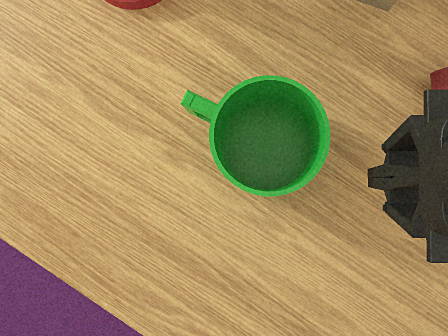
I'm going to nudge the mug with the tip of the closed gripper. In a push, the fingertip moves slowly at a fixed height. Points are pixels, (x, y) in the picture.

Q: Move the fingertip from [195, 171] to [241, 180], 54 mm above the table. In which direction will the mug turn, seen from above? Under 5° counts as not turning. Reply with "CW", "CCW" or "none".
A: CCW
